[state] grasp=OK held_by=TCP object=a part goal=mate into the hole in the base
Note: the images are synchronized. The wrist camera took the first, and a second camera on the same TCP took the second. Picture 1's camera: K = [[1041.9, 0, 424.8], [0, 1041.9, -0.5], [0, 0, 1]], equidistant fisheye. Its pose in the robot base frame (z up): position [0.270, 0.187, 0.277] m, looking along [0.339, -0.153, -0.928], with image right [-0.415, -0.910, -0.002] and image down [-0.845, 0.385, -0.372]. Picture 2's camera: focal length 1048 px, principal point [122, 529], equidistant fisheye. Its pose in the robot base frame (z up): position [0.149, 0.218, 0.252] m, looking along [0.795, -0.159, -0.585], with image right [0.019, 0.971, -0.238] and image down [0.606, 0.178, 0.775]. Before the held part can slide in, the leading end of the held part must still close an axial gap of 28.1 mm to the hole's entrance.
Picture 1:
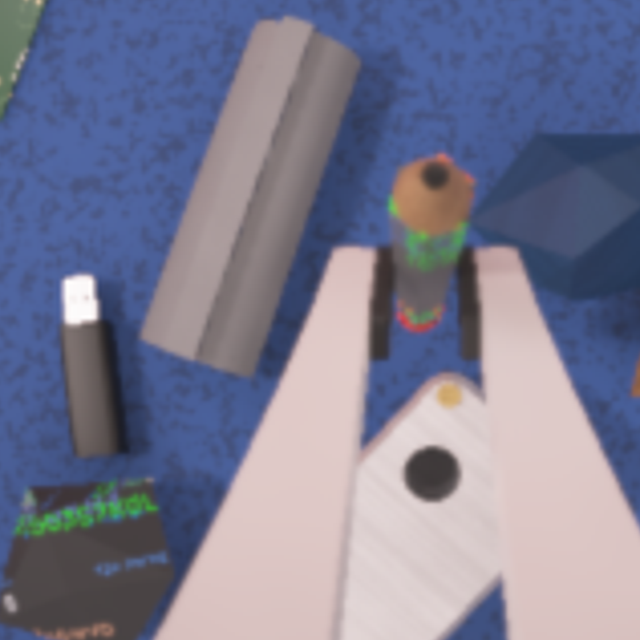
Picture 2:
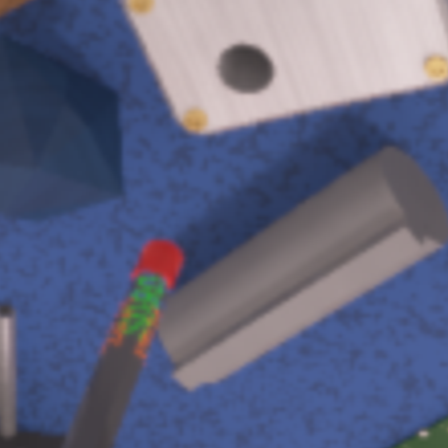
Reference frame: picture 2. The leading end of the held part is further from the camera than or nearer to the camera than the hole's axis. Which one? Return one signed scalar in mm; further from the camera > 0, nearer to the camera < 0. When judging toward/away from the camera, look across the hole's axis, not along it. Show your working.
Leading end at [163, 252], hole at [245, 69]
Gap along the axis ≈ 28.1 mm
Pushed straight in, it lands at [188, 182]
Its miss has a component of 125.4 px further from the camera
Scale that way ≈ 3.74 px/mm
Offset = 125.4 / 3.74 = 33.5 mm
Answer: 33.5
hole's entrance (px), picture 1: [432, 474]
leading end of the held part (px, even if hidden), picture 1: [419, 309]
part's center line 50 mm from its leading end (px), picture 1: [423, 274]
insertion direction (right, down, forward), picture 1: [0.00, 0.37, 0.93]
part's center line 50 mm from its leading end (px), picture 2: [98, 418]
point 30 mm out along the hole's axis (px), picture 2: [222, 138]
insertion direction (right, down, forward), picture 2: [0.24, -0.78, 0.59]
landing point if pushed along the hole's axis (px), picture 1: [420, 320]

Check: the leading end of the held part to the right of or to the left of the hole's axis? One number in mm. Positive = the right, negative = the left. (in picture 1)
-2.5

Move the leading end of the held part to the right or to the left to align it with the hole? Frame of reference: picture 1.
right
